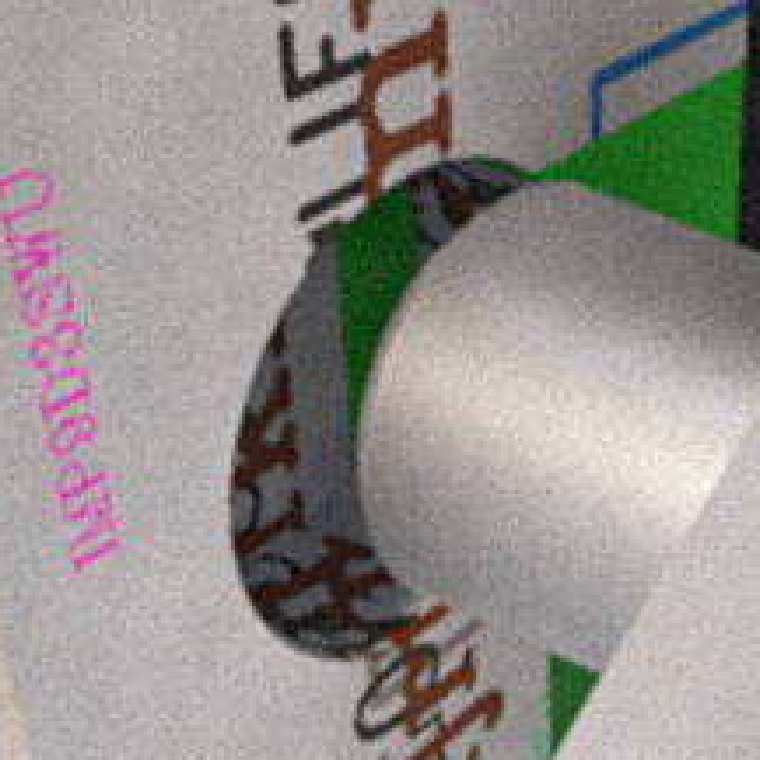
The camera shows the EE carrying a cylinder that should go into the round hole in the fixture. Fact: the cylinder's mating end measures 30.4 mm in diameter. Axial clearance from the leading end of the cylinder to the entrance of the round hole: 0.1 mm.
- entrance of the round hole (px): (427, 415)
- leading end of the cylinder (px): (489, 385)
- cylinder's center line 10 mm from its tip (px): (613, 435)
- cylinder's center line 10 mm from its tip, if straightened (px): (613, 435)
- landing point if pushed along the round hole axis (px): (487, 384)
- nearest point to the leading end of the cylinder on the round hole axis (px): (429, 416)
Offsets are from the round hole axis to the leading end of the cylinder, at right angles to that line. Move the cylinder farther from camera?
No
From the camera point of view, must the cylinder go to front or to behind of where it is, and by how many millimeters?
To front, 5.2 mm
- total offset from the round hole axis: 6.3 mm
